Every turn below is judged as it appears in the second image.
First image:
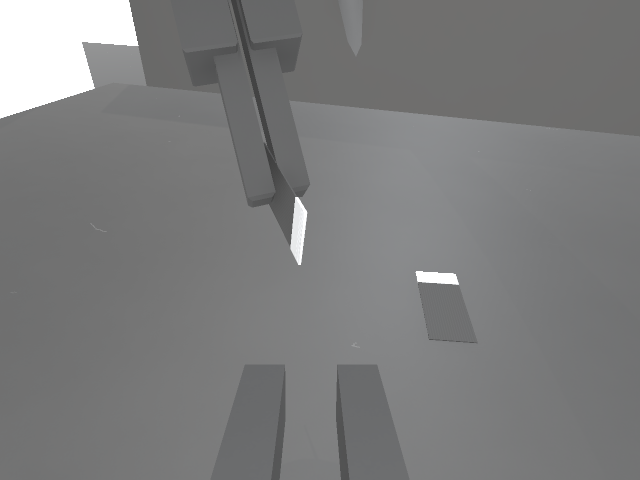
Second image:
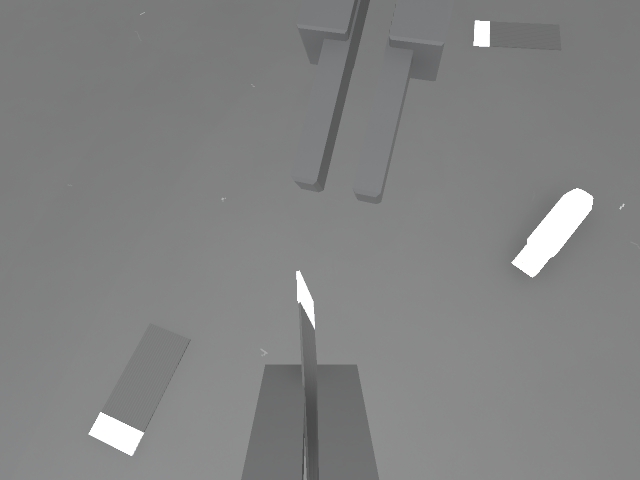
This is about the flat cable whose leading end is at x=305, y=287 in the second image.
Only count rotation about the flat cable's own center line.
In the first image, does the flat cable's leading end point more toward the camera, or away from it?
Toward

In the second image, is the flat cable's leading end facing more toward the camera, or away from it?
Away

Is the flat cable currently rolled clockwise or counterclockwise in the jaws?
Counterclockwise

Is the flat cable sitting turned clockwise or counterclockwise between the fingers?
Counterclockwise
